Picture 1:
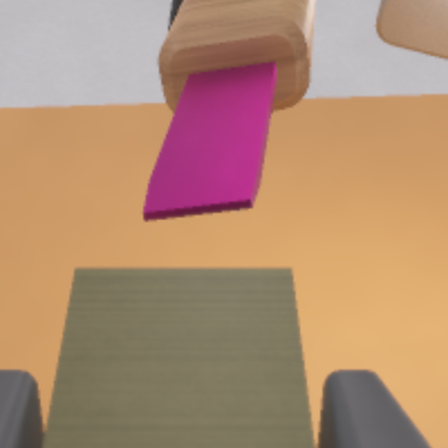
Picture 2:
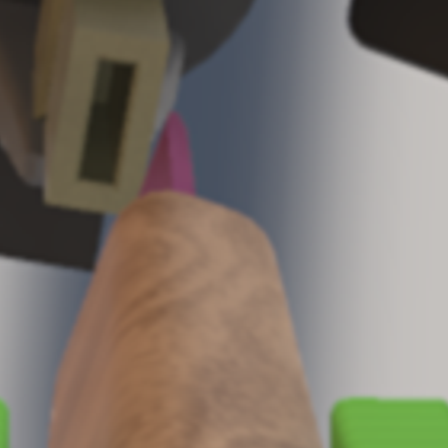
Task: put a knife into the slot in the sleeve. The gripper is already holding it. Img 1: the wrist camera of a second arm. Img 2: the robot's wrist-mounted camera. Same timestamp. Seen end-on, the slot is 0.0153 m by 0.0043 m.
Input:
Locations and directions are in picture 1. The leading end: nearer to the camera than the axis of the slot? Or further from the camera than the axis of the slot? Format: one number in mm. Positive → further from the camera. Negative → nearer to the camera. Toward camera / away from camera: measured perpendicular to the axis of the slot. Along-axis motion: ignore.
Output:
-4.7

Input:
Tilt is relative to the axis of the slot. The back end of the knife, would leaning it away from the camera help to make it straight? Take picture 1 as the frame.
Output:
No

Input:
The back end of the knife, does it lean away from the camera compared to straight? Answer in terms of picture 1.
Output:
Yes

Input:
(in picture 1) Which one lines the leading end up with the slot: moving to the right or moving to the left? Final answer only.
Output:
left

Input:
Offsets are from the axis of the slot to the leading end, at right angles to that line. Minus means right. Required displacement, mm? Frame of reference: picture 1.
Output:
1.2 mm

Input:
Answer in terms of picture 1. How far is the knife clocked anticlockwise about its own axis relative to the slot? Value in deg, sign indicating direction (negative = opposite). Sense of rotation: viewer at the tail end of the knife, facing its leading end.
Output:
-10

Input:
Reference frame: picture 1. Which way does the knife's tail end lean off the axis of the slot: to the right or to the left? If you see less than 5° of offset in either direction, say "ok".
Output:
right
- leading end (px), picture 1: [197, 210]
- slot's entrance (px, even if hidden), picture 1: [184, 314]
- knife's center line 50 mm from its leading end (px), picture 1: [232, 74]
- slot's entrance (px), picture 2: [106, 124]
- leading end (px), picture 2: [154, 164]
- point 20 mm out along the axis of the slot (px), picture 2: [111, 189]
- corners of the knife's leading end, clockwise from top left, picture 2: [169, 110], [178, 114], [140, 216], [130, 213]
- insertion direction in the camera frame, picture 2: [0.10, -0.26, 0.96]
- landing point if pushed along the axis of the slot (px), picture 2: [148, 120]
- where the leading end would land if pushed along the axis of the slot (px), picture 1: [196, 274]

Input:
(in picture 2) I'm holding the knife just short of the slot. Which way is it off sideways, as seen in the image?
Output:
Right.

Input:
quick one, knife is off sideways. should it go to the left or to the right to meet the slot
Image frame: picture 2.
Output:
to the left
